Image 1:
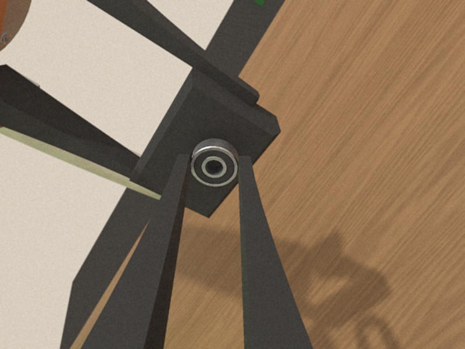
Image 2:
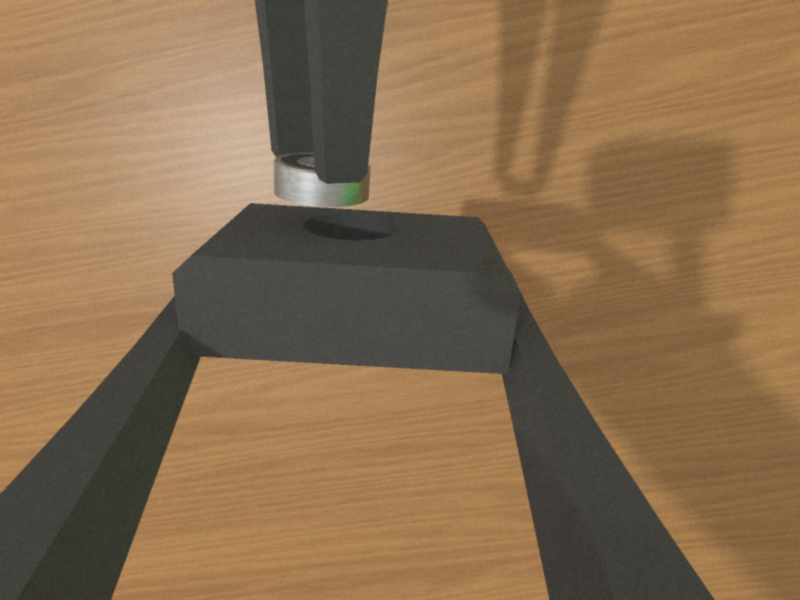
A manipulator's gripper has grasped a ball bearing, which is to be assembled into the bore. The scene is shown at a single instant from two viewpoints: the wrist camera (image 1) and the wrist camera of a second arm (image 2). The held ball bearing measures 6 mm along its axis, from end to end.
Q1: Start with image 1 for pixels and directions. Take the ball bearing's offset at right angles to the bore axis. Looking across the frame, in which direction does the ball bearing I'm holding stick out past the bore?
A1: To the right.
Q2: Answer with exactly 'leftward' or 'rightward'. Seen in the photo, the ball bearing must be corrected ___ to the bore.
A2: leftward
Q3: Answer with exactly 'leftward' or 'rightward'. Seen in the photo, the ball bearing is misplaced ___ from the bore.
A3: rightward
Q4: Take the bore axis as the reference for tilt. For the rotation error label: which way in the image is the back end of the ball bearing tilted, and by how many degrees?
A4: Left, 2°
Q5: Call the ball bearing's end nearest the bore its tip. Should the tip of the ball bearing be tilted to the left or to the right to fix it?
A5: The tip should be tilted to the left.
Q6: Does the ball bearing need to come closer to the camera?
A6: No.
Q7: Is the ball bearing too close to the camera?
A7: Yes.
